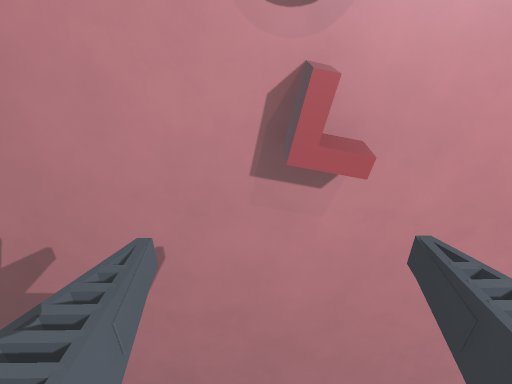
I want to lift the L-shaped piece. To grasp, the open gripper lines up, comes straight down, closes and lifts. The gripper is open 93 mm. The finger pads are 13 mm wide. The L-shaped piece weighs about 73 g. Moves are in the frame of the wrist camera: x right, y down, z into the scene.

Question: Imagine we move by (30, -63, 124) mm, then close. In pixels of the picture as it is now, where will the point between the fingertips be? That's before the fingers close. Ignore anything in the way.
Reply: (309, 137)

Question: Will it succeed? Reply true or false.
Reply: true
